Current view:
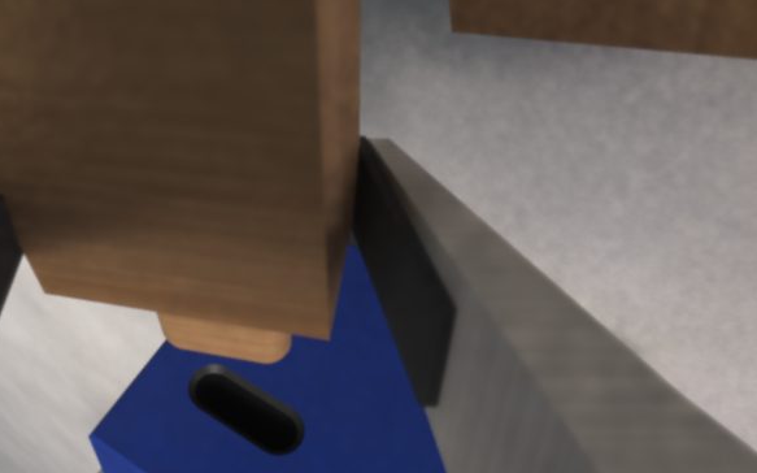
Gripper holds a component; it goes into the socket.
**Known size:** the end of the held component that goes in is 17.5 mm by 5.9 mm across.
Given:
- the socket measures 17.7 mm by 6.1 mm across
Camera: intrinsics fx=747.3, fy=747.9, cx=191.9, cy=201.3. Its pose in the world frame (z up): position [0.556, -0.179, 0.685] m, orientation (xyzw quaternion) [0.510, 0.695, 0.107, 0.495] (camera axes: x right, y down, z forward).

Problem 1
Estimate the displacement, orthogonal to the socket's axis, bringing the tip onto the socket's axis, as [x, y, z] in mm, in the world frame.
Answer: [-0.1, 2.7, -0.5]

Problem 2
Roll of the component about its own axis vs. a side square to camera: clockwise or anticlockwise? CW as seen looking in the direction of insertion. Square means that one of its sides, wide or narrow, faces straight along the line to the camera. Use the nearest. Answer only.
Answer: clockwise

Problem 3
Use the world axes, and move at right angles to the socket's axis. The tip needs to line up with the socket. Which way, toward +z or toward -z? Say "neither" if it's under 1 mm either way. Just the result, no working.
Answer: neither

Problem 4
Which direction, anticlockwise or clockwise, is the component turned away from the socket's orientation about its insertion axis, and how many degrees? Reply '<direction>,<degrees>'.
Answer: anticlockwise,19

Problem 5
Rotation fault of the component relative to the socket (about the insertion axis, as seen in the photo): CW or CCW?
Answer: CCW

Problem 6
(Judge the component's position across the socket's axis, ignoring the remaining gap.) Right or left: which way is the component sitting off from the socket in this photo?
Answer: left

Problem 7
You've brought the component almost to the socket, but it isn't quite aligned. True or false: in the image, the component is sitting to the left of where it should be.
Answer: True

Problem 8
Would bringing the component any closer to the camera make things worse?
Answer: No

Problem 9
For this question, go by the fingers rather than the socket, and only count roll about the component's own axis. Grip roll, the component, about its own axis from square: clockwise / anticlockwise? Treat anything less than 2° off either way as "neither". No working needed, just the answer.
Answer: clockwise

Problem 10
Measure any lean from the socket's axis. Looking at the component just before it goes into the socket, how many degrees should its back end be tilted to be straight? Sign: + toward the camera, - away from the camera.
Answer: +3°

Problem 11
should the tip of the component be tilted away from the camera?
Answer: yes

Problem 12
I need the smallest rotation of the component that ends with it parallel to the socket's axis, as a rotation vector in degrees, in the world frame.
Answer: [0, -1, -7]

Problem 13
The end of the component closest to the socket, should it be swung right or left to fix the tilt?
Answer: It should be swung left.

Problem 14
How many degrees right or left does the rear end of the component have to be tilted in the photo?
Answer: 6° right.

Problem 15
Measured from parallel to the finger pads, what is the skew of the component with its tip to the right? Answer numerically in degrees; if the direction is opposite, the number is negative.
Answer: 9
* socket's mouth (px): [245, 408]
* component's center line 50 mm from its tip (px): [154, 21]
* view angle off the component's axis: 32°
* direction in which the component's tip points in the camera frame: [0.15, 0.66, 0.73]
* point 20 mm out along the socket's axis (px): [245, 346]

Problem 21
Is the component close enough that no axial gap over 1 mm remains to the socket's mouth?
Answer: no
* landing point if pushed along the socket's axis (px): [228, 401]
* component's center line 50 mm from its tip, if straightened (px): [216, 38]
